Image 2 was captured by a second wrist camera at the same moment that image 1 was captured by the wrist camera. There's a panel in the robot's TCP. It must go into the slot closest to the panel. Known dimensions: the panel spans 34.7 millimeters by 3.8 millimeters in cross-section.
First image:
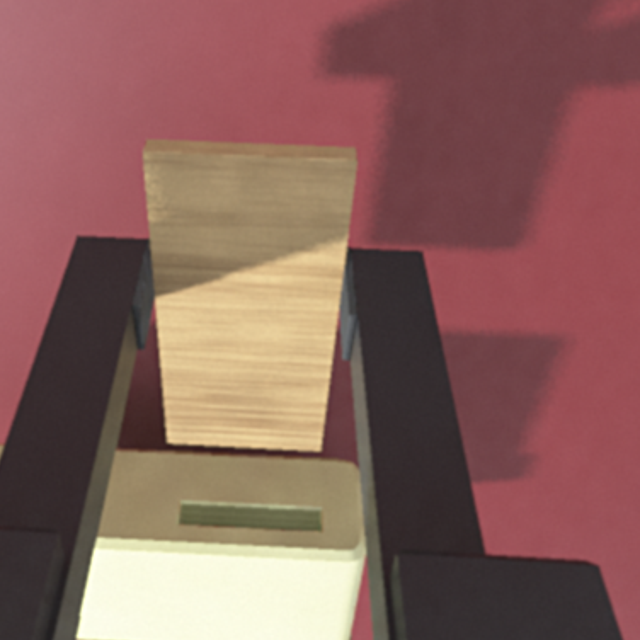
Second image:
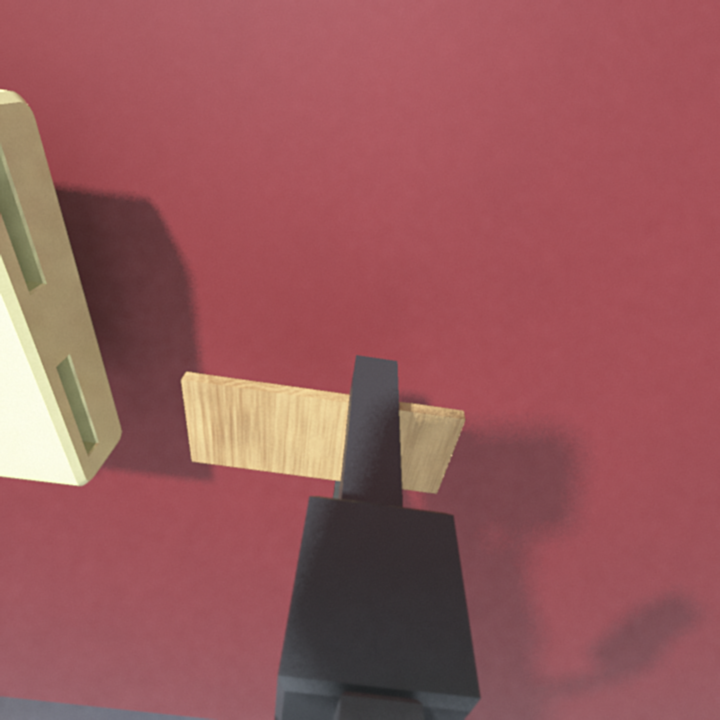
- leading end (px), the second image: (189, 419)
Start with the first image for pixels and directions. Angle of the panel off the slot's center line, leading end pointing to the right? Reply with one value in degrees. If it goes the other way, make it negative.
-1
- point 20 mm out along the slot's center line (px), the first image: (250, 473)
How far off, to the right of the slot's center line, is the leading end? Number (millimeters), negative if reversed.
-1.4
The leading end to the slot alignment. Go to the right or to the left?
right
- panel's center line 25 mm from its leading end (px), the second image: (269, 430)
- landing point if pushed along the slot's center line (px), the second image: (78, 405)
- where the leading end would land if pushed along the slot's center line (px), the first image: (244, 515)
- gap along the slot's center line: 34.1 mm
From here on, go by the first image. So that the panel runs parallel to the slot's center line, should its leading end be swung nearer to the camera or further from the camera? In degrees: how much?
0°
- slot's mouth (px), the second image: (79, 408)
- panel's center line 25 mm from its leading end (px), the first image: (245, 371)
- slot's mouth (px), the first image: (250, 516)
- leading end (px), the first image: (244, 439)
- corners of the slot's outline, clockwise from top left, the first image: (180, 502), (320, 509), (321, 530), (178, 523)
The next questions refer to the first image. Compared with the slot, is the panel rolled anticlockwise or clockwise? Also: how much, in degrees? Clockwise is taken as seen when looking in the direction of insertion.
0°
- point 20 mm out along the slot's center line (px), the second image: (144, 417)
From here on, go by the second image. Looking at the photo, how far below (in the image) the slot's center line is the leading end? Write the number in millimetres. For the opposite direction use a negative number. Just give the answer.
-1.0
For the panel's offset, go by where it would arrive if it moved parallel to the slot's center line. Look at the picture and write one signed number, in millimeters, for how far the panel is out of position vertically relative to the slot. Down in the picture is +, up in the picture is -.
-1.0 mm
